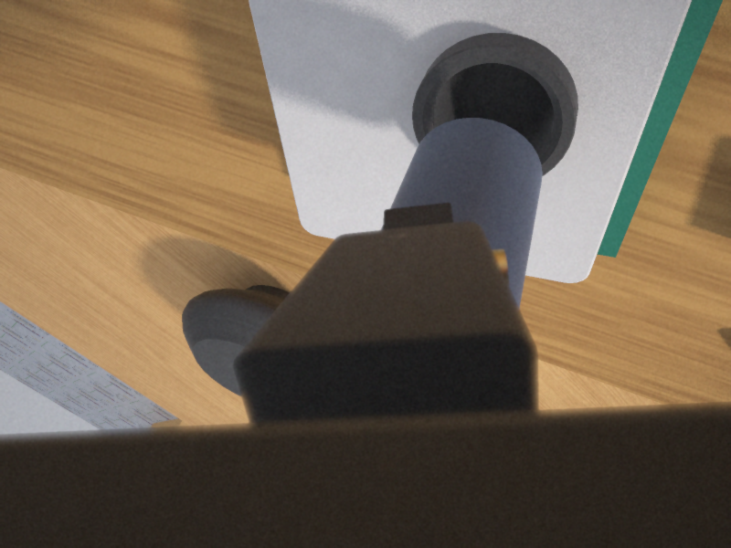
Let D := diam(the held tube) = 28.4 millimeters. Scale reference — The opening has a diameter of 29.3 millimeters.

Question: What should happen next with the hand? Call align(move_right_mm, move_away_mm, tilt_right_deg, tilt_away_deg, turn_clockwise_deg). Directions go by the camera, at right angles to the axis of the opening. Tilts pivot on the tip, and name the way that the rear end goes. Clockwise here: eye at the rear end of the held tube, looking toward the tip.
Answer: align(-0.4, -1.3, -1, -1, 0)
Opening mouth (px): [489, 125]
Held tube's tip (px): [475, 174]
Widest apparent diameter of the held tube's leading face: 130 px
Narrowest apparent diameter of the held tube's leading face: 103 px
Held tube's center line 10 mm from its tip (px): [466, 203]
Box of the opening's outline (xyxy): [430, 67, 553, 175]
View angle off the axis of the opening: 32 deg
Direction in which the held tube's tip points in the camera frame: [0.32, -0.73, 0.60]
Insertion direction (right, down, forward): [0.33, -0.72, 0.61]
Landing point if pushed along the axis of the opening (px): [489, 130]
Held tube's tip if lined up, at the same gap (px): [474, 169]
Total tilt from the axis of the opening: 1 deg
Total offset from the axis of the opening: 1 mm
